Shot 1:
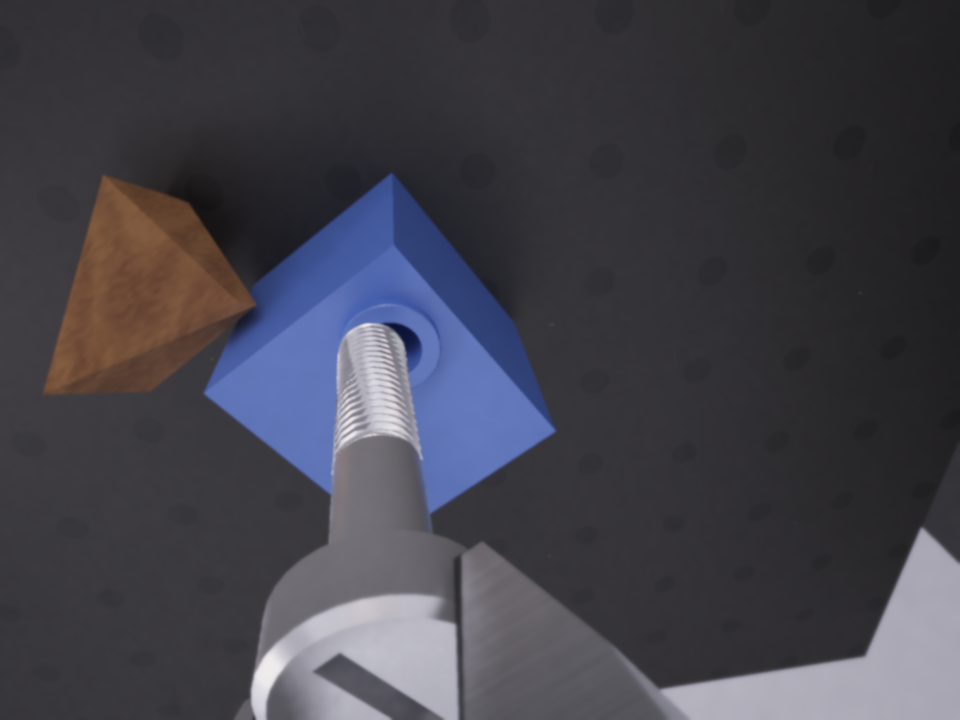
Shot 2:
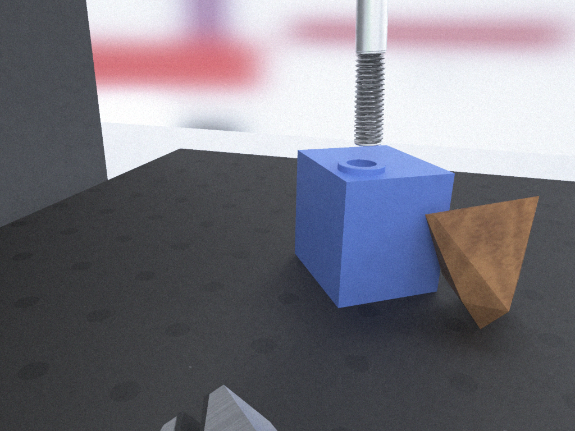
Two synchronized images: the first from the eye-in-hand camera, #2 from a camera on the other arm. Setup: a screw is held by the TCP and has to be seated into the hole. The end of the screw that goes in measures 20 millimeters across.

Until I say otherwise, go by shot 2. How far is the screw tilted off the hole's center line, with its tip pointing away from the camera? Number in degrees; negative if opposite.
2

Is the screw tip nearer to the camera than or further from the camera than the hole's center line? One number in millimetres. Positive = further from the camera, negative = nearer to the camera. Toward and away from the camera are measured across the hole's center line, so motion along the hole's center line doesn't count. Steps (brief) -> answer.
Shot 2: tip at [368, 143], hole at [361, 163]
Shot 1: tip at [372, 351], hole at [390, 350]
Let g be the gap along the axis, d the offset away from shot 2's camera, and s the offset to the right in shot 2
s ≈ 3.5 mm
In shot 2 it looks 13.5 mm out along the axis: 0.97 g + 0.24 d = 13.5
In shot 1 it looks 0.2 mm out along the axis: 0.48 g + 0.86 d + 0.18 s = 0.2
Solving: g = 16.3 mm, d = -9.6 mm
Answer: -9.6

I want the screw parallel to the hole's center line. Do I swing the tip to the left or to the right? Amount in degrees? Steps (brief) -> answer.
Tip at [368, 143]
50 mm back along its center line: [370, 65]
If it were straight, that would be at [374, 65]
The difference has a component of 4.2 px to the left
At about 1.6 px/mm, that's 4.2 / 1.6 = 2.6 mm
Its back end leans asin(2.6 / 50) = 3° that way, so its tip points to the right
Answer: Left, 3 deg
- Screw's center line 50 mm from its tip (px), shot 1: [376, 447]
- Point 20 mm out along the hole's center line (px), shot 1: [390, 382]
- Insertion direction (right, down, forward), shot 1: [-0.13, -0.51, 0.85]
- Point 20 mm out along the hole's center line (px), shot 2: [363, 134]
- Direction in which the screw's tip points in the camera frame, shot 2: [0.04, 0.93, 0.37]
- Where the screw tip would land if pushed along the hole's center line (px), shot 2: [366, 166]
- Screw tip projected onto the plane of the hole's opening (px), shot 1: [373, 327]
